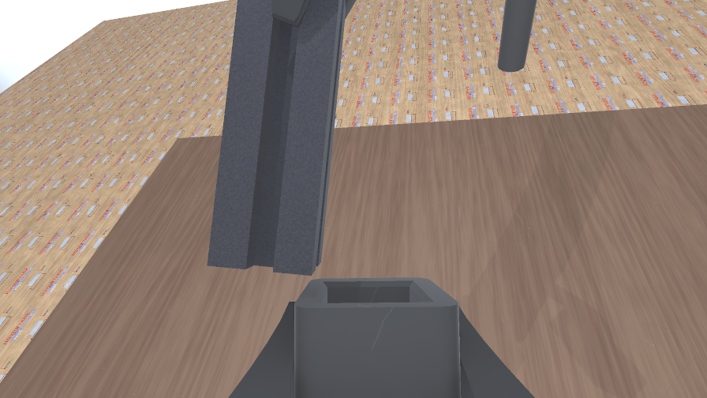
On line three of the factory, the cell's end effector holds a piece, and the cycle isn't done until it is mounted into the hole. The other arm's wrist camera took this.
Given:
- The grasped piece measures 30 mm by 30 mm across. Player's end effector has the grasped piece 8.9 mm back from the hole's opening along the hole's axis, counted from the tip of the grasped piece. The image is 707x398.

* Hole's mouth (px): (370, 290)
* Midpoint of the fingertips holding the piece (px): (294, 47)
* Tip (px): (271, 263)
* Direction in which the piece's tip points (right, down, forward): [-0.09, 0.99, -0.05]
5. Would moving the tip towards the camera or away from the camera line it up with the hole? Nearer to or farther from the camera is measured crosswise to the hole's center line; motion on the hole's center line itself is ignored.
Towards
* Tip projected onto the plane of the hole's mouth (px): (271, 291)
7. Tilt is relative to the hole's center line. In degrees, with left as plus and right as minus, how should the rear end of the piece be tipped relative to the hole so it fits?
+6°
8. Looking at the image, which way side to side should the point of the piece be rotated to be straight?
Right
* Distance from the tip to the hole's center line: 32.4 mm
